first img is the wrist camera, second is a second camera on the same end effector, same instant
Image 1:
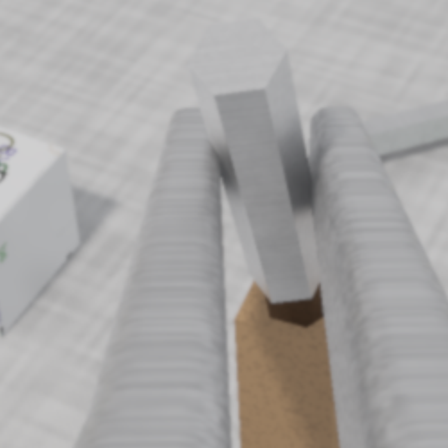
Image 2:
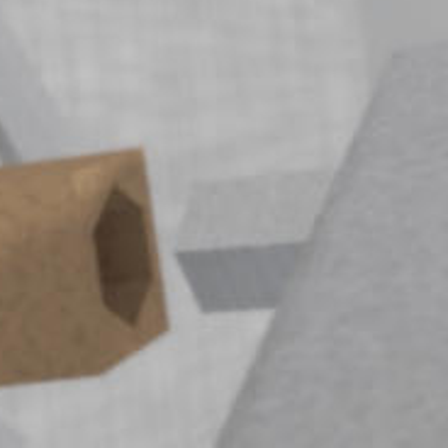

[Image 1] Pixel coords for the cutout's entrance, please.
(299, 298)
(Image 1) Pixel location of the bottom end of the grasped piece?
(288, 269)
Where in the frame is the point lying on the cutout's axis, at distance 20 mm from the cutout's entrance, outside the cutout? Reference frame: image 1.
(299, 195)
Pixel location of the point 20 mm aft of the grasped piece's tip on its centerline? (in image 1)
(270, 193)
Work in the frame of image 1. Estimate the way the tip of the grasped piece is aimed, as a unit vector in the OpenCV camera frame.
[0.14, 0.56, 0.82]
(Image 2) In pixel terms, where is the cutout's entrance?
(123, 255)
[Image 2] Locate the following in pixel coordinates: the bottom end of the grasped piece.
(219, 243)
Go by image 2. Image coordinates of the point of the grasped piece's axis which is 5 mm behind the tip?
(276, 239)
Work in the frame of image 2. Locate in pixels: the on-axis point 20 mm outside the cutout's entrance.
(379, 223)
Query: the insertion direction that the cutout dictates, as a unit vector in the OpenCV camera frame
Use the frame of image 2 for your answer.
[-0.97, 0.16, 0.17]
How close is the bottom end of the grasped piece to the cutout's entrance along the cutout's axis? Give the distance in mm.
8.8 mm
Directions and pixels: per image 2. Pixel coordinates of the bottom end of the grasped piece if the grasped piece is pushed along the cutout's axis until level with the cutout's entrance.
(106, 258)
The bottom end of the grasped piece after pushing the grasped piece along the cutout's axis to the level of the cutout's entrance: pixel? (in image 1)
(289, 313)
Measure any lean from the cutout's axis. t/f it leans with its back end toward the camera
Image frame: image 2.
true
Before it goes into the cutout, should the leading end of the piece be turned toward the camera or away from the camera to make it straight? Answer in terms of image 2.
toward
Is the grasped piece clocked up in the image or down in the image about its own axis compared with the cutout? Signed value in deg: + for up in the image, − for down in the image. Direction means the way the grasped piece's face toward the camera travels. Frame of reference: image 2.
-23.3
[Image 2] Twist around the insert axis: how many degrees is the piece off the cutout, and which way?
23.3°, counterclockwise
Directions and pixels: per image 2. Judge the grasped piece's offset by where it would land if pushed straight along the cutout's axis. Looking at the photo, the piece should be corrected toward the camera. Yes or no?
No
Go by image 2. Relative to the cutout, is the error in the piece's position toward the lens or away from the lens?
Toward the lens
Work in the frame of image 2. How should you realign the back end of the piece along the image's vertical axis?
Tilt it up
